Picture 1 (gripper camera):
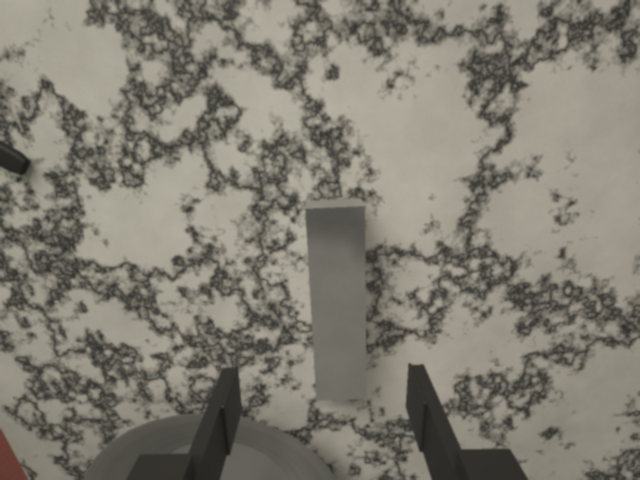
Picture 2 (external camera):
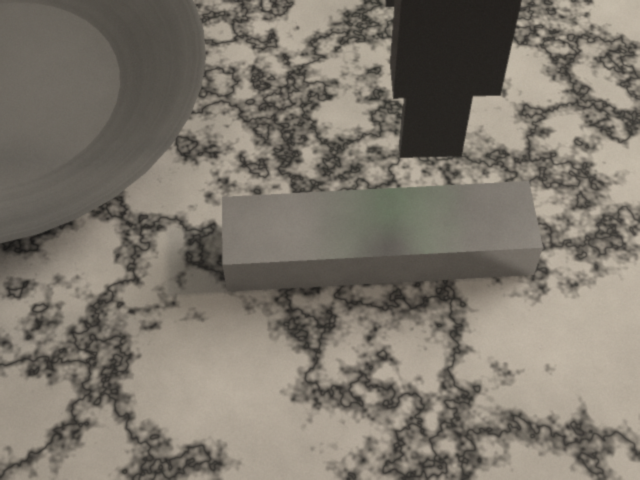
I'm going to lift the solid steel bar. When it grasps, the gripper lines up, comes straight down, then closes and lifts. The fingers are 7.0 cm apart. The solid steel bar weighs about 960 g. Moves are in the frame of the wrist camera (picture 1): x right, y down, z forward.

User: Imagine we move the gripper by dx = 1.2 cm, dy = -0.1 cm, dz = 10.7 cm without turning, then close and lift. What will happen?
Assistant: It's held firmly, and lifts cleanly.

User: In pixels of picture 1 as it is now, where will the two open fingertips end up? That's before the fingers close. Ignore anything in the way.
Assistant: [289, 325] and [386, 323]

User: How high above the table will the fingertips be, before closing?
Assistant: 0.8 cm
